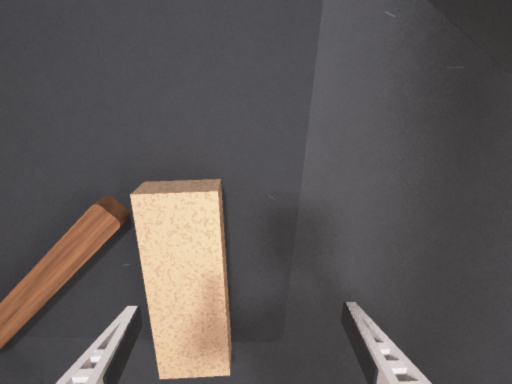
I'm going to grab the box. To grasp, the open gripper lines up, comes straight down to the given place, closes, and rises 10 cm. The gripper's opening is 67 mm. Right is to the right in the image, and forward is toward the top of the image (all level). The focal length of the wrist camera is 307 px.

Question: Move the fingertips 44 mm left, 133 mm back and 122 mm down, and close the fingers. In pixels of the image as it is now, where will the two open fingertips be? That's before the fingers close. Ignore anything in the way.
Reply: (151, 348) and (232, 346)

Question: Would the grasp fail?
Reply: No

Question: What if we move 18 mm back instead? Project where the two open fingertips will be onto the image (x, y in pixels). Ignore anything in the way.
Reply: (147, 359) and (337, 354)

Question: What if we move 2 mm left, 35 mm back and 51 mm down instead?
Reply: (175, 303) and (302, 301)

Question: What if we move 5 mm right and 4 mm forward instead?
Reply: (155, 304) and (357, 301)

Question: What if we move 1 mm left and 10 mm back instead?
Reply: (142, 341) and (336, 336)

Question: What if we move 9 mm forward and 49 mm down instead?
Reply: (171, 228) and (312, 227)

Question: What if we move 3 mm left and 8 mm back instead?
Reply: (134, 336) and (330, 331)

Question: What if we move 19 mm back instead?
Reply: (148, 361) and (337, 356)
